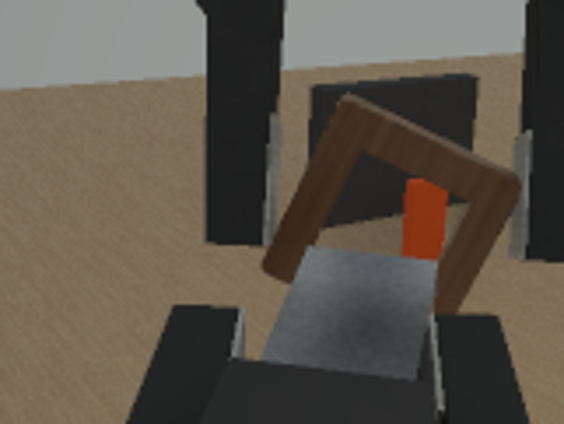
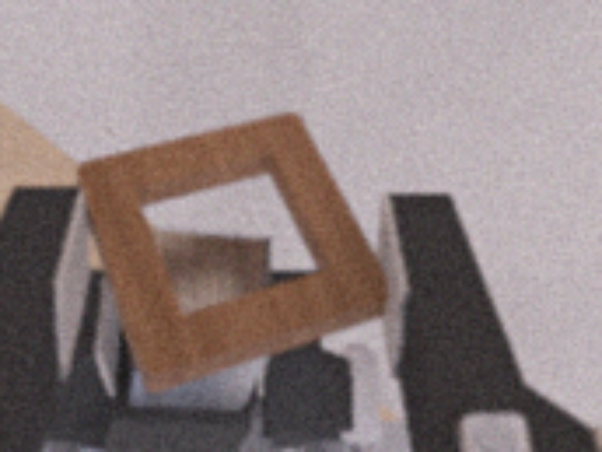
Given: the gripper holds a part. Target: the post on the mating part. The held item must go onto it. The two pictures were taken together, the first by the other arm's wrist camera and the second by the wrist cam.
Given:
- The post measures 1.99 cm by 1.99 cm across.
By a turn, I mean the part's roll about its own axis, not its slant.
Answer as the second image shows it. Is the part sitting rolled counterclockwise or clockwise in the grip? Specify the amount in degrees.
22.0 degrees counterclockwise
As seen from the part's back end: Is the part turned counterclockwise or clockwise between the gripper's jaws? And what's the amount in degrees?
22.0 degrees counterclockwise
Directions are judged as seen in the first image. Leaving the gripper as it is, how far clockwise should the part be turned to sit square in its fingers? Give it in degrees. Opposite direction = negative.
-22.0
